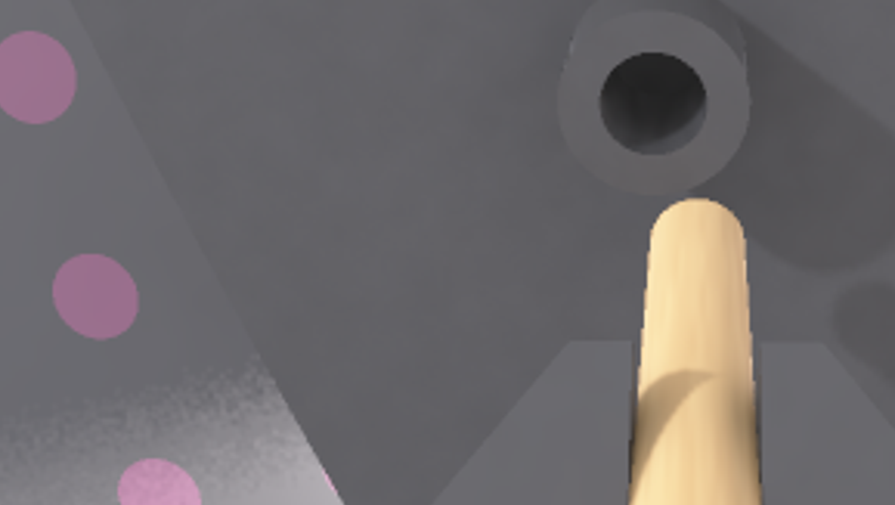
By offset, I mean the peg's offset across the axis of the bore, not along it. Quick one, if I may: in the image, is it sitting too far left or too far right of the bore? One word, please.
right
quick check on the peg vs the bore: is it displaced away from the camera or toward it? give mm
away from the camera, 11 mm
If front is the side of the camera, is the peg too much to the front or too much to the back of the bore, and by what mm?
Too much to the back, 11 mm.
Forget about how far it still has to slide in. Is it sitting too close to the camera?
No
